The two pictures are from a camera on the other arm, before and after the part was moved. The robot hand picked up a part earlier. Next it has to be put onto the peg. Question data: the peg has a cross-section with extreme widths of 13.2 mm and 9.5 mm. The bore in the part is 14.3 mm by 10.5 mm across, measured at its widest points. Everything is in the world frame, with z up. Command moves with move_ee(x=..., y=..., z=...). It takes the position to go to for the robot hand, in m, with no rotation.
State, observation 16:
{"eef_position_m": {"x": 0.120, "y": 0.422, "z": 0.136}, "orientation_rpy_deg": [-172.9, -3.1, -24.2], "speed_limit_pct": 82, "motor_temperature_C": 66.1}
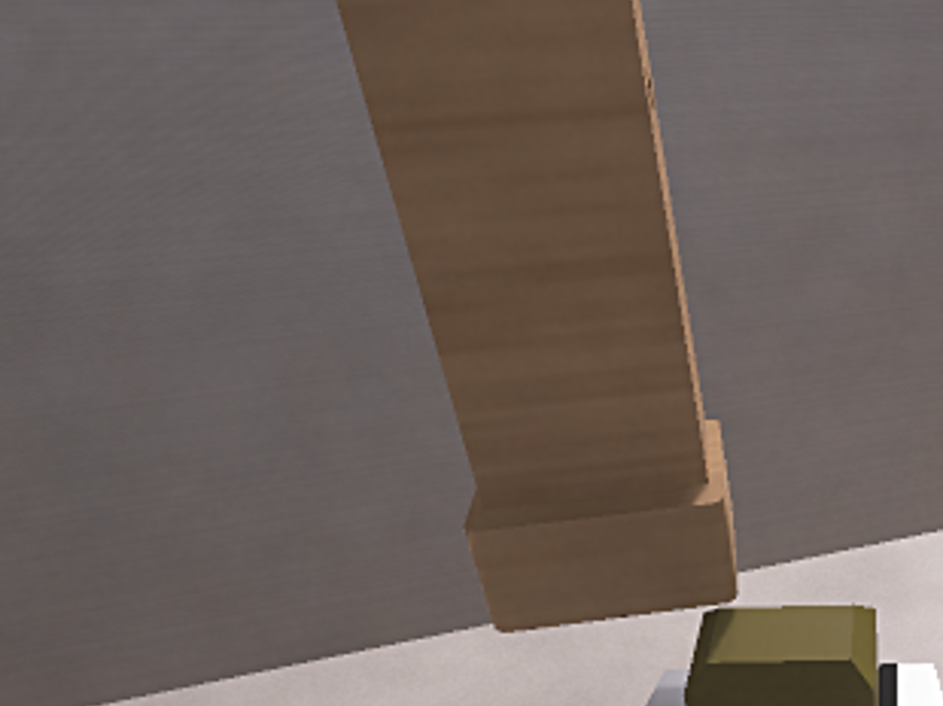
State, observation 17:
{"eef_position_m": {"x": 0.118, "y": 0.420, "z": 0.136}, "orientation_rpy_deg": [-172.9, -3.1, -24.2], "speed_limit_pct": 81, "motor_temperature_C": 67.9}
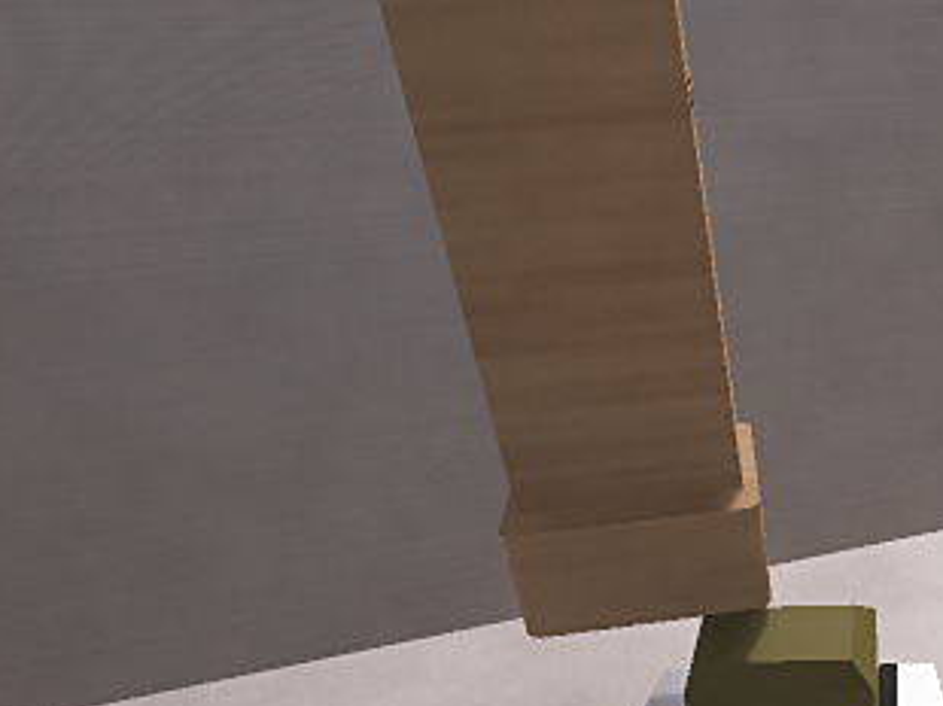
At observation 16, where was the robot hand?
{"x": 0.120, "y": 0.422, "z": 0.136}
